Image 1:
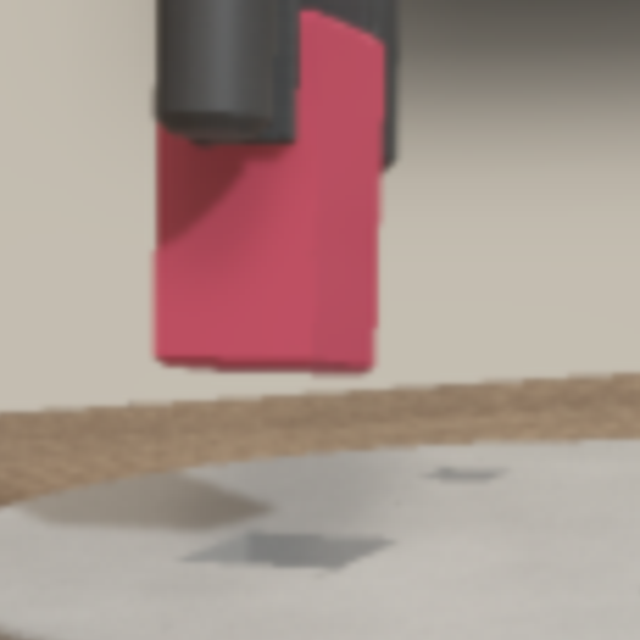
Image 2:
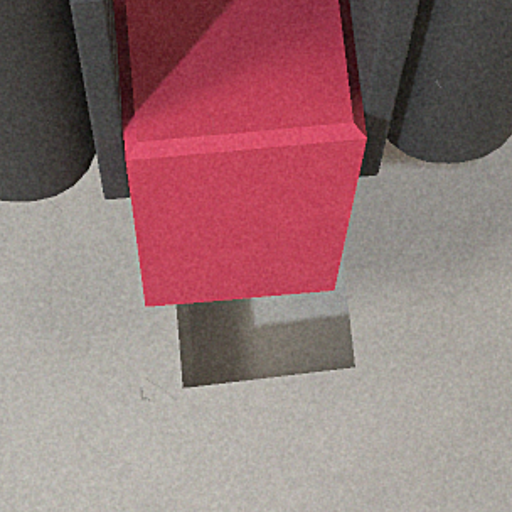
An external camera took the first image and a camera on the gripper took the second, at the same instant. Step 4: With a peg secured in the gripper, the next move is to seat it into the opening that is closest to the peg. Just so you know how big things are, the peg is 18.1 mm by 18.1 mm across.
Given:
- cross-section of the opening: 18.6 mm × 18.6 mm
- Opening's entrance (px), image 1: (290, 550)
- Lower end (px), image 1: (265, 370)
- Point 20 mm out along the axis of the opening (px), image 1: (285, 364)
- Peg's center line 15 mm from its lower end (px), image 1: (269, 229)
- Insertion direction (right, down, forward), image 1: [0.02, 0.98, 0.20]
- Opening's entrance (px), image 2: (260, 295)
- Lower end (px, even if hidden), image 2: (230, 214)
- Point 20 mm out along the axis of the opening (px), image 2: (234, 233)
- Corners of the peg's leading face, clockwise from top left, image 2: (142, 146), (305, 131), (322, 285), (154, 300)
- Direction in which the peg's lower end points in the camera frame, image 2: [0.07, 0.28, 0.96]
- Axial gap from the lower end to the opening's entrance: 19.3 mm
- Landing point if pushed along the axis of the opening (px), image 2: (256, 276)
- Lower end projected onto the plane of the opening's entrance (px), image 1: (271, 549)
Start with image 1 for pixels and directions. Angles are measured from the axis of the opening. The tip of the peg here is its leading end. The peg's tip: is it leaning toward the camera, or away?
toward
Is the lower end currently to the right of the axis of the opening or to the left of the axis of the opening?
Left
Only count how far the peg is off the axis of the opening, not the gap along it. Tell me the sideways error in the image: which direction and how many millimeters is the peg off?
Left, 2.1 mm
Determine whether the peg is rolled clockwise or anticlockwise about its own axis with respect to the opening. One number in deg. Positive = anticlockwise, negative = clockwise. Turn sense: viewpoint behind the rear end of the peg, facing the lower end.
0
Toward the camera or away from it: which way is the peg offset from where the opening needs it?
Away
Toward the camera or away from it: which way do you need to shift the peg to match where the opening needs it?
Toward
